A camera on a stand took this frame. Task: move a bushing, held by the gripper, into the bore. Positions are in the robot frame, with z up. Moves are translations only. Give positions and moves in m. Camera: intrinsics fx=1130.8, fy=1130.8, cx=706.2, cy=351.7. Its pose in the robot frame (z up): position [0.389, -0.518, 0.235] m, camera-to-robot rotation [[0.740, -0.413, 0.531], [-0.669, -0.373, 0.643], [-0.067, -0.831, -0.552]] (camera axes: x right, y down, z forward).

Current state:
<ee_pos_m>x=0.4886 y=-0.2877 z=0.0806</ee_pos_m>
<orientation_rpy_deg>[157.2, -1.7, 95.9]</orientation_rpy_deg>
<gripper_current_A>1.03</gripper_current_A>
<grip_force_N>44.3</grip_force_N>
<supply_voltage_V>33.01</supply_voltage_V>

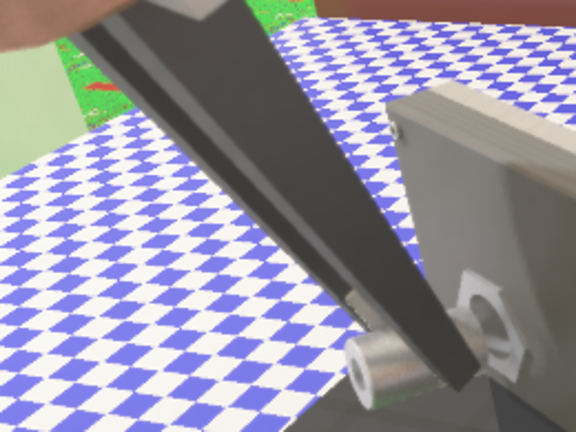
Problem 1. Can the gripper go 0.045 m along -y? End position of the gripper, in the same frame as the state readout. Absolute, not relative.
x=0.4886 y=-0.3327 z=0.0806
